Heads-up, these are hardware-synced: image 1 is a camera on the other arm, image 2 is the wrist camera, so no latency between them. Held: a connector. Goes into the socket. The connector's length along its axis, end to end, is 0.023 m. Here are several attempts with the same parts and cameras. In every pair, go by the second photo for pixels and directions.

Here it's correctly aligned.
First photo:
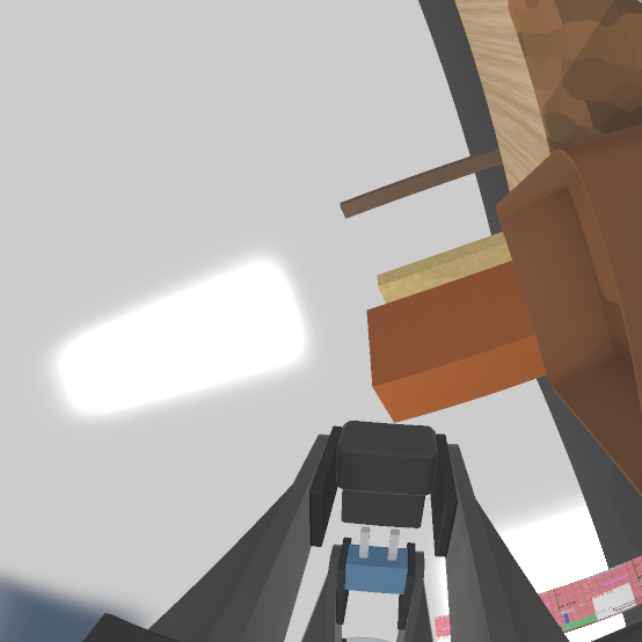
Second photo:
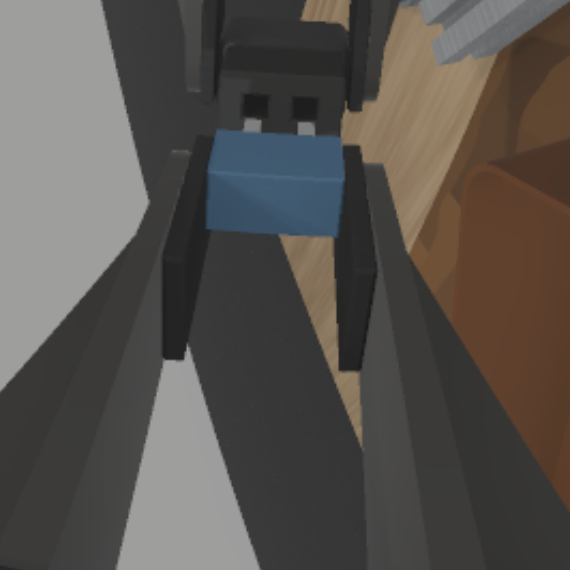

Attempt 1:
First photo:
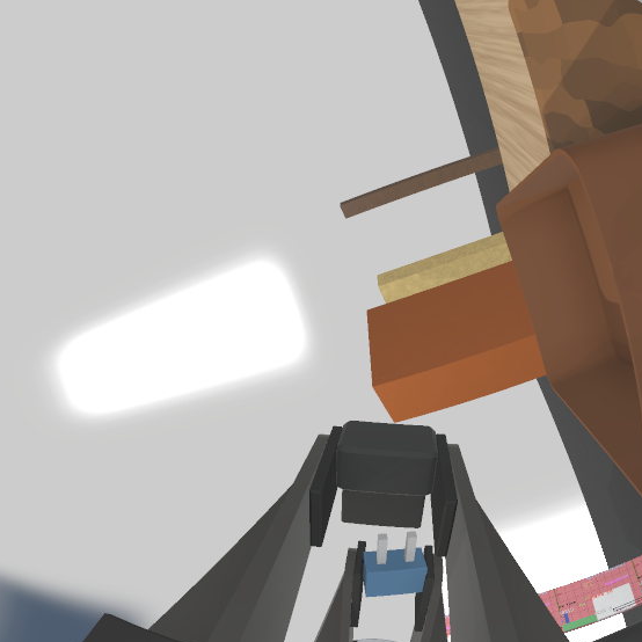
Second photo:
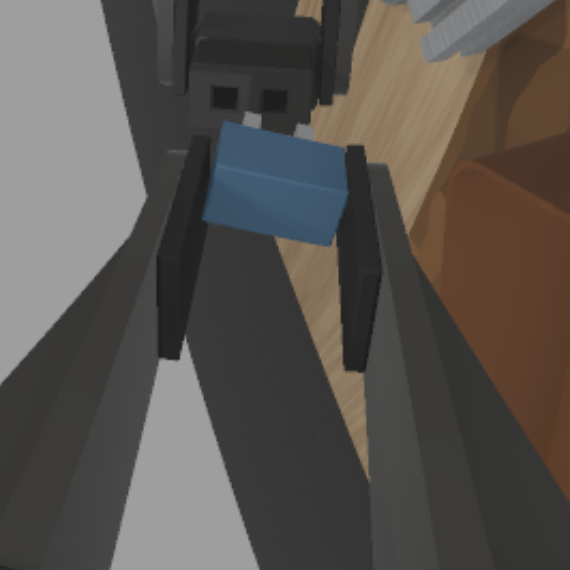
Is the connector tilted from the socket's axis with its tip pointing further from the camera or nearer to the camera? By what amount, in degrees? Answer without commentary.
2° nearer
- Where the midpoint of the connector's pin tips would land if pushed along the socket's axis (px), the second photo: x=279, y=103
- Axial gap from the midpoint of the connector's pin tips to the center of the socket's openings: 8.3 mm

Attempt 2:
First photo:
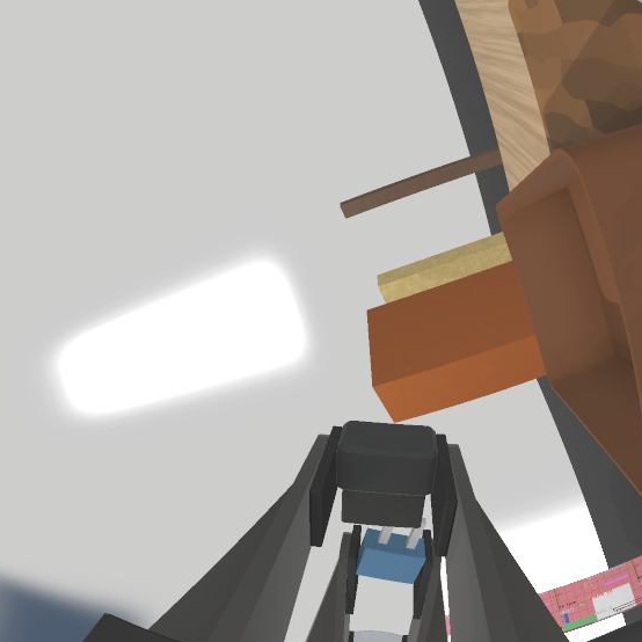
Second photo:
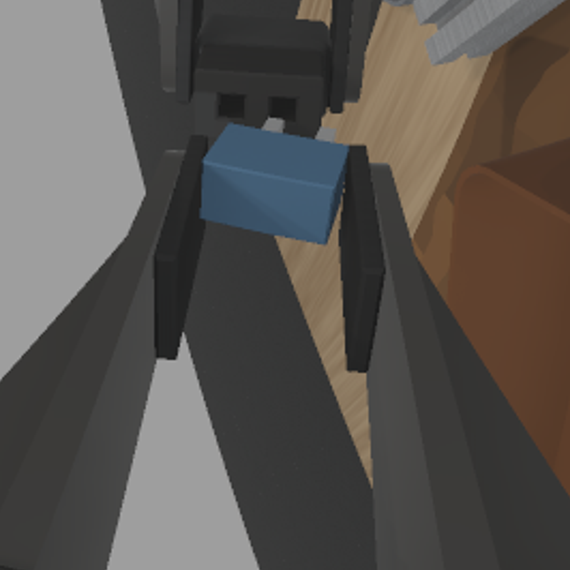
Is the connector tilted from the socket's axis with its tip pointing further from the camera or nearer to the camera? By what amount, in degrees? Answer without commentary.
0°
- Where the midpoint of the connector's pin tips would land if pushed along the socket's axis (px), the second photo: x=301, y=122
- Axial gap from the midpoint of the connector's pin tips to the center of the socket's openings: 2.8 mm

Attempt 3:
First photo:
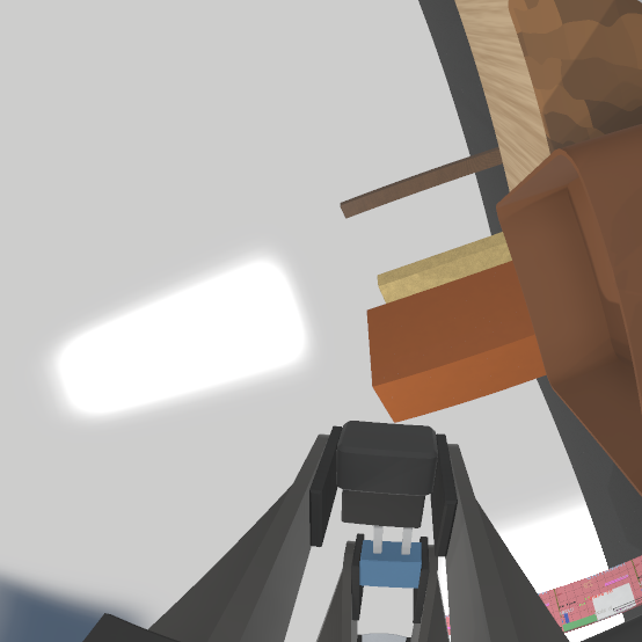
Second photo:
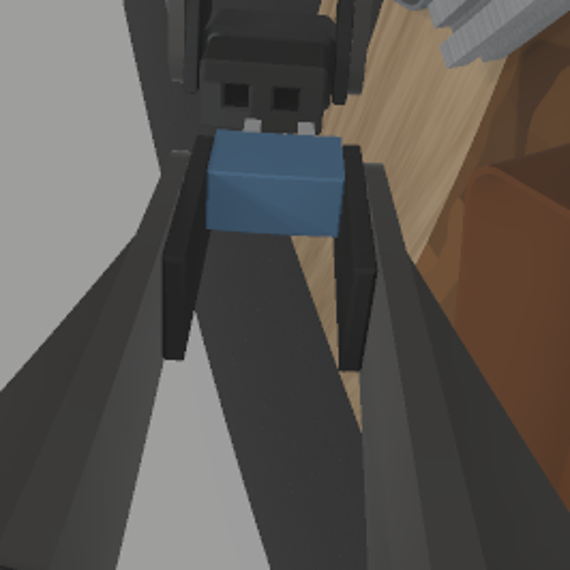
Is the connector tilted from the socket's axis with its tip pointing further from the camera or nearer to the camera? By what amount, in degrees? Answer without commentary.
0°
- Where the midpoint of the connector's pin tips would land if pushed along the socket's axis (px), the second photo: x=281, y=110
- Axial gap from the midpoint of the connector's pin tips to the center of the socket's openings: 6.3 mm

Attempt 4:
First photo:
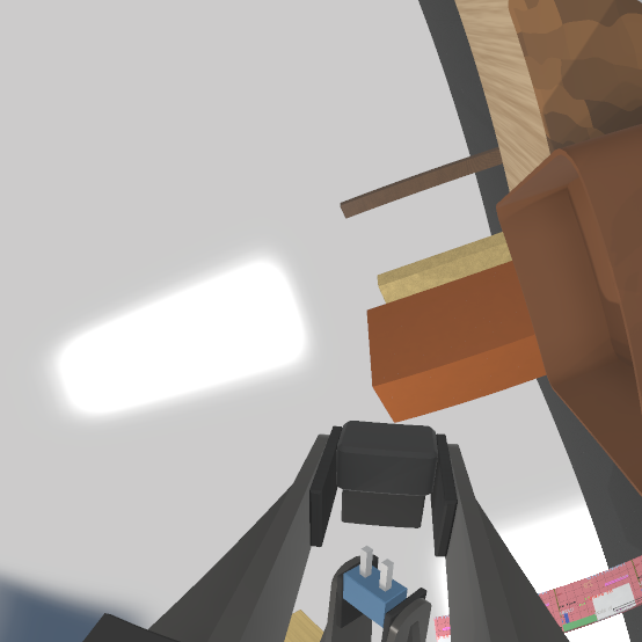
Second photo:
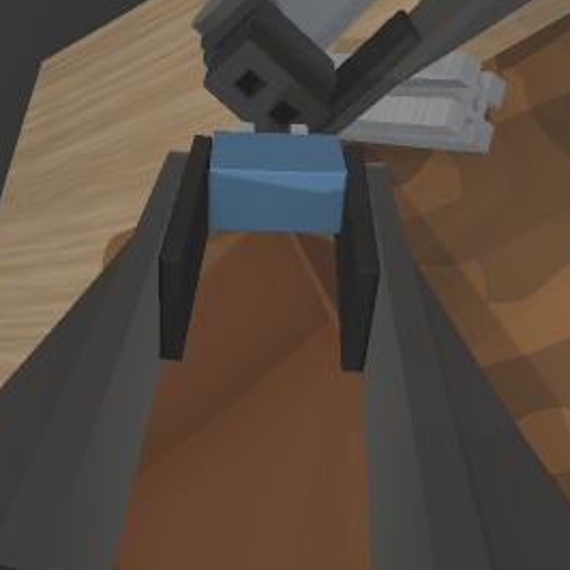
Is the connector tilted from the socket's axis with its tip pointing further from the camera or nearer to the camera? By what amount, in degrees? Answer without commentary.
3° further
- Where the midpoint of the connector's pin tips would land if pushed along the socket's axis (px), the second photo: x=275, y=91
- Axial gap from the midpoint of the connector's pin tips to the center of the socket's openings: 14.9 mm
